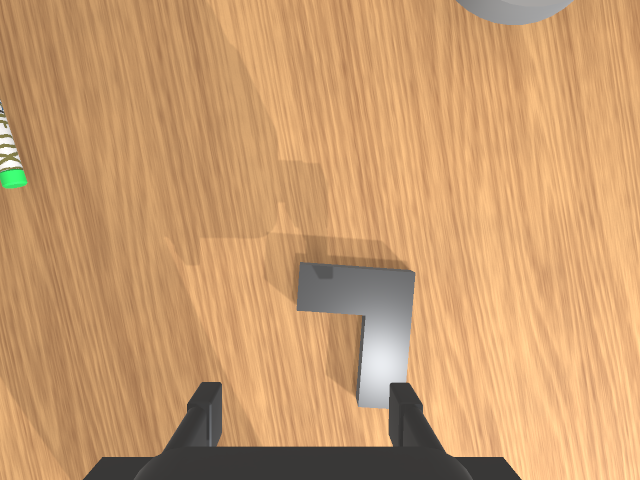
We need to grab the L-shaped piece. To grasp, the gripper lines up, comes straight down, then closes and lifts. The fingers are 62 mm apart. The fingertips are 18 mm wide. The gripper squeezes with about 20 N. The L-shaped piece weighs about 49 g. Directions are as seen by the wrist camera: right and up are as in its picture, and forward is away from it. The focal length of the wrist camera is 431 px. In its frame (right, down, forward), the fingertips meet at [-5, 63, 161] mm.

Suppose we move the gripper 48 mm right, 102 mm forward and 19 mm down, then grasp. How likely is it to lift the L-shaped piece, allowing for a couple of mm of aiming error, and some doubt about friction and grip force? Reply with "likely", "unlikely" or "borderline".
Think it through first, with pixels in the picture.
Open fingertips: [339, 375] and [440, 375]
Their height above the table: 23 mm
Way in: clear.
Between the pads: nothing. They close 9 mm short of it.
Answer: unlikely

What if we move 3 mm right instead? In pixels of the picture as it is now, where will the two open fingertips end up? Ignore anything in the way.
[230, 408] and [396, 409]

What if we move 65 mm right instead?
[397, 408] and [562, 409]
